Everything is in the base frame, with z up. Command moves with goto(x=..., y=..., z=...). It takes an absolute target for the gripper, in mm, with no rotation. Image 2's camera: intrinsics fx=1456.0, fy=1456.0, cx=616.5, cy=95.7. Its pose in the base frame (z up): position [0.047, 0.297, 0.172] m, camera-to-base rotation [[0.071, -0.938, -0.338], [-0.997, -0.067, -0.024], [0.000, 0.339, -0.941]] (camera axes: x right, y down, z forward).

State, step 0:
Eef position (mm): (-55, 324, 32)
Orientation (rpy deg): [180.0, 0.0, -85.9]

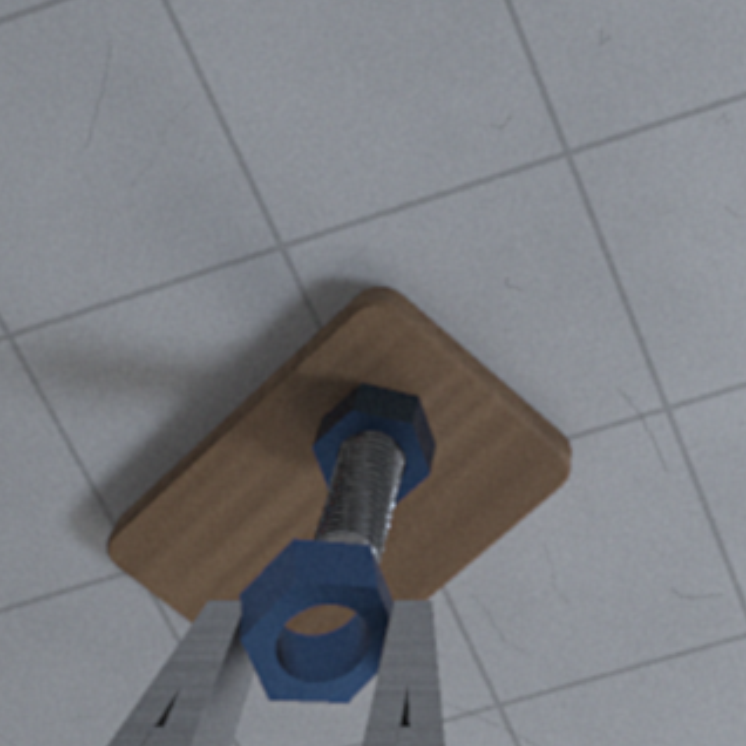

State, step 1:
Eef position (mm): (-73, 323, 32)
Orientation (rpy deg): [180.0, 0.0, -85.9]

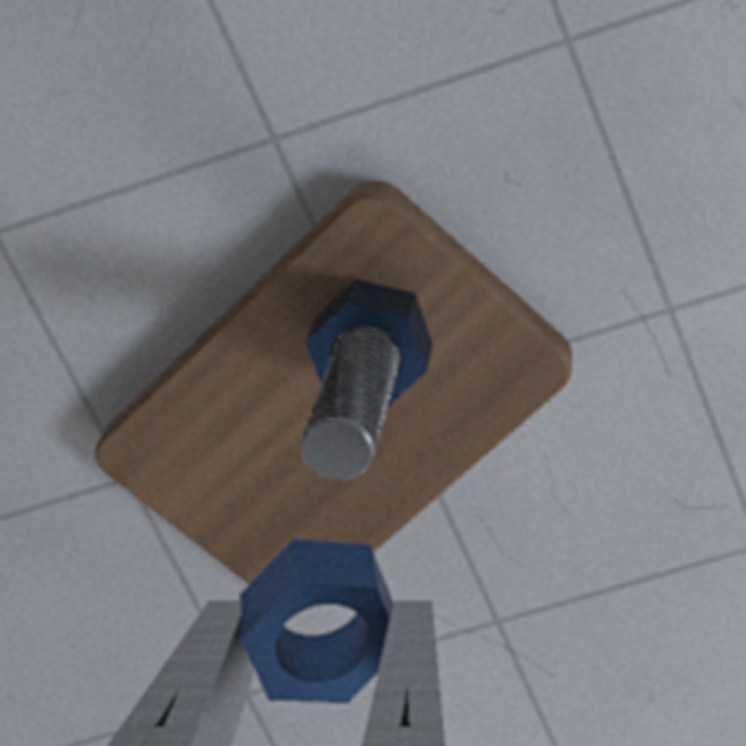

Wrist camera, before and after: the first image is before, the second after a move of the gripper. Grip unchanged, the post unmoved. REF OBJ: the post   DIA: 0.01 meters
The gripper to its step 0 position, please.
goto(x=-55, y=324, z=32)

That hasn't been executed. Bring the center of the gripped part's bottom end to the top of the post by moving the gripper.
goto(x=-67, y=325, z=10)

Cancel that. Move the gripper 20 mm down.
goto(x=-73, y=323, z=12)
